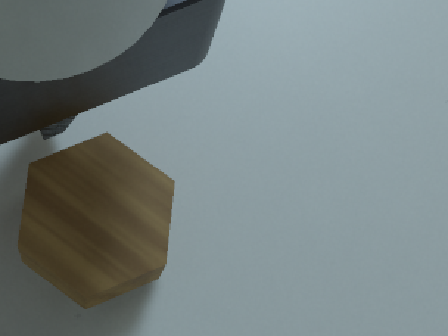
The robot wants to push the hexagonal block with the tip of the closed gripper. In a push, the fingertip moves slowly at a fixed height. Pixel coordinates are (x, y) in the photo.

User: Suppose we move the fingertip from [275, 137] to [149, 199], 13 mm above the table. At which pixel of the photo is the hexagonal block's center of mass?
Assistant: [95, 223]

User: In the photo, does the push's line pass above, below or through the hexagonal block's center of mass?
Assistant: Through it

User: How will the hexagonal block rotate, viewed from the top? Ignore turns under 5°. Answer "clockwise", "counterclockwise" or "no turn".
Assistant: no turn
